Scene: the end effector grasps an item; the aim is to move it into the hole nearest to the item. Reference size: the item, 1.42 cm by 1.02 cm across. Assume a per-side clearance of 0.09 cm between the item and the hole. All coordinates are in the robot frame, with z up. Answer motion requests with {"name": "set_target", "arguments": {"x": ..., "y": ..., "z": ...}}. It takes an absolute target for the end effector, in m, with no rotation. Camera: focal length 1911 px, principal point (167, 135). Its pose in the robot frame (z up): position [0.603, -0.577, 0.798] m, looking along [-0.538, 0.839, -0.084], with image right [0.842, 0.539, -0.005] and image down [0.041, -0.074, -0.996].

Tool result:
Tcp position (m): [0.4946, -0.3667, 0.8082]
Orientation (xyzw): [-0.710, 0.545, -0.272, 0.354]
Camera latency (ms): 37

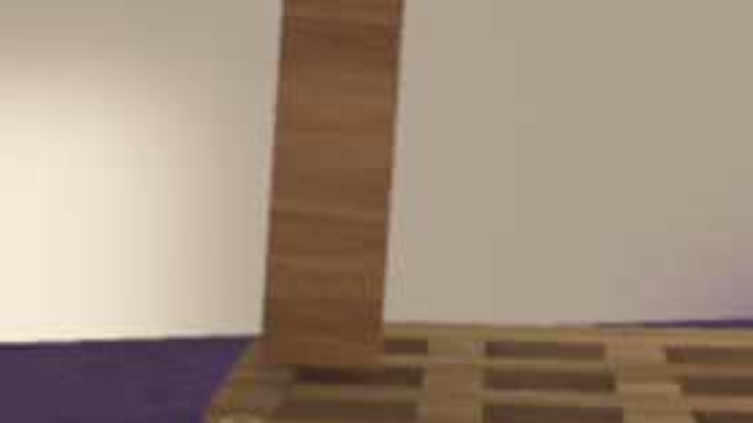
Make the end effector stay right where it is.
{"name": "set_target", "arguments": {"x": 0.4946, "y": -0.3667, "z": 0.8082}}
